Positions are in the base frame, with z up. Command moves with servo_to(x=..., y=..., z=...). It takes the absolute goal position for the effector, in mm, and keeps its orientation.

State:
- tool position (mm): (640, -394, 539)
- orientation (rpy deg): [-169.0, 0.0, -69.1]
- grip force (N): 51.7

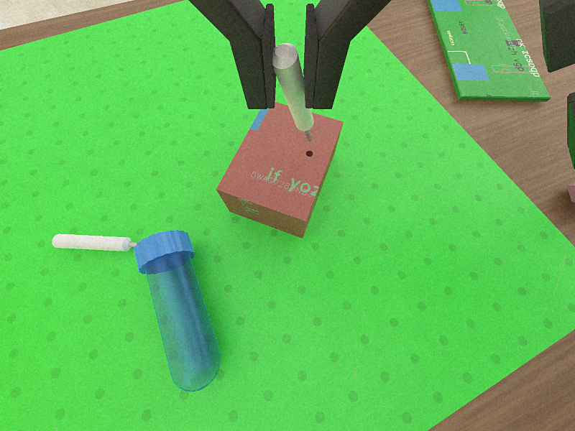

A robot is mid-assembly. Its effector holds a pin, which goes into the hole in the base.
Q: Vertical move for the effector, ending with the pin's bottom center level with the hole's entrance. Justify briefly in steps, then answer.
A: Now at (640, -394, 539)
Move by (0, 0, -7)
x: 640 + 0 = 640
y: -394 + 0 = -394
z: 539 - 7 = 532
Answer: servo_to(x=640, y=-394, z=532)
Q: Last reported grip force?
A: 51.7 N
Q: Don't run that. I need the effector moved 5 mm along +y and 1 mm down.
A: servo_to(x=640, y=-389, z=538)
